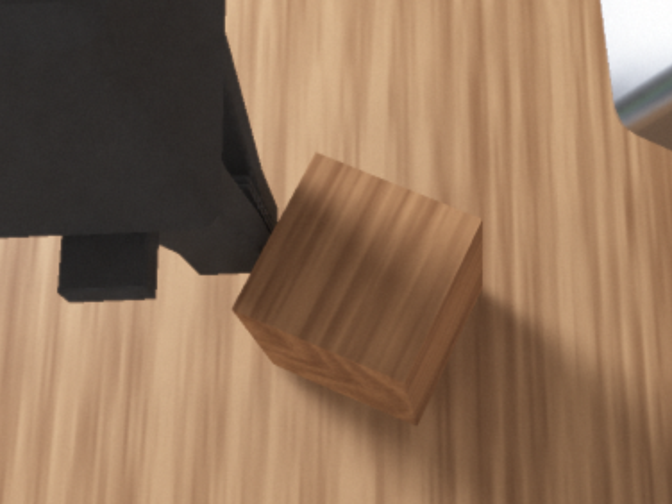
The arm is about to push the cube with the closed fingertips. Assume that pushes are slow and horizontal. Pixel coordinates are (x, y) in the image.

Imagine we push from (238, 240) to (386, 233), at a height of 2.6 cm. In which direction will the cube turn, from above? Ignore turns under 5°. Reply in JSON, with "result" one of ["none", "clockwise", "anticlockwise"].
{"result": "clockwise"}
